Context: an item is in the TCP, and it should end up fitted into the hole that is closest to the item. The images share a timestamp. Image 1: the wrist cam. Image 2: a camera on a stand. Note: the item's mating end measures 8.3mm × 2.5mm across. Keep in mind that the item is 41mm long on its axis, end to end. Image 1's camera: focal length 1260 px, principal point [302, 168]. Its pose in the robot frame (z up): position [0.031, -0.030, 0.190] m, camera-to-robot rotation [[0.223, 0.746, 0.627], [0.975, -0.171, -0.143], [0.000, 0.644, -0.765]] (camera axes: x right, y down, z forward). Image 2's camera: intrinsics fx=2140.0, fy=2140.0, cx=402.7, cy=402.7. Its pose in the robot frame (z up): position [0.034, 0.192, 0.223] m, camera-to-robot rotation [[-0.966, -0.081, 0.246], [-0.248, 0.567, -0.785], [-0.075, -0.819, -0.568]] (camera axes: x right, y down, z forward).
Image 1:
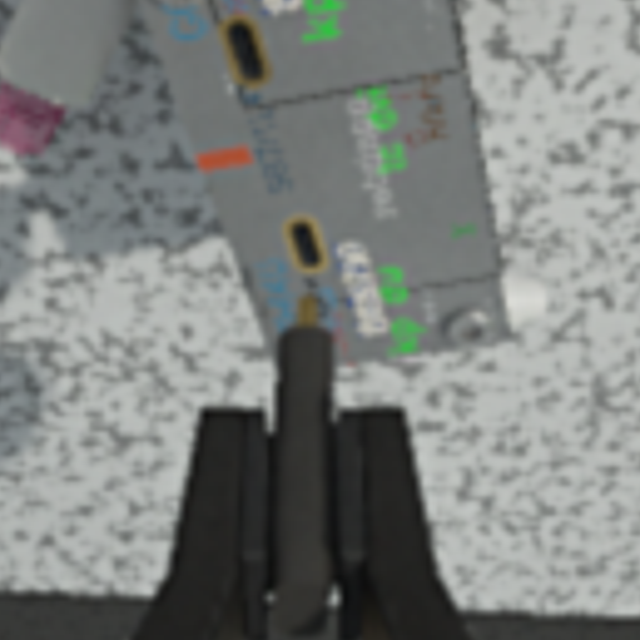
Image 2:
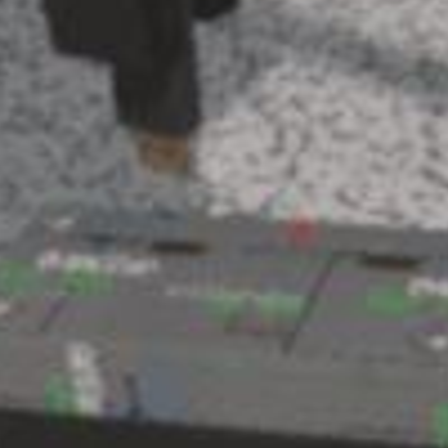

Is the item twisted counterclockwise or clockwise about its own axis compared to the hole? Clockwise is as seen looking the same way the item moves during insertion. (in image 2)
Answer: clockwise
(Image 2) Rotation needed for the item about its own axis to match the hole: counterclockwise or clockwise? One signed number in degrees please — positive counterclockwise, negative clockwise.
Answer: 13
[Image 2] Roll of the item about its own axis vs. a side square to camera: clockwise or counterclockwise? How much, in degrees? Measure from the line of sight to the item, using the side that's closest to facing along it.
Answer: Can't tell exactly from this view: somewhere between 52° clockwise and 16° clockwise. A closer look or another angle would help.
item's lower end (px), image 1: [306, 318]
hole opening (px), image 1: [305, 244]
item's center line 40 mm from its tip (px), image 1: [300, 601]
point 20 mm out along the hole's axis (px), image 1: [306, 359]
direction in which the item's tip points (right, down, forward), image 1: [0.02, -0.61, 0.79]
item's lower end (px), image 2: [163, 167]
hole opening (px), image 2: [177, 247]
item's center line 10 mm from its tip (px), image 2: [157, 103]
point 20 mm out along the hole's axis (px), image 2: [157, 123]
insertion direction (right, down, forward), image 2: [0.08, 0.82, 0.57]
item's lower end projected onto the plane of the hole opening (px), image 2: [176, 248]
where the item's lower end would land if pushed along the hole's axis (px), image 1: [306, 244]
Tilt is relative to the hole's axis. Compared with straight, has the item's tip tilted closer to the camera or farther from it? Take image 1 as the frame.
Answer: Farther from the camera.
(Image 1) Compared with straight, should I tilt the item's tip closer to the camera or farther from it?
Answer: Closer to the camera.
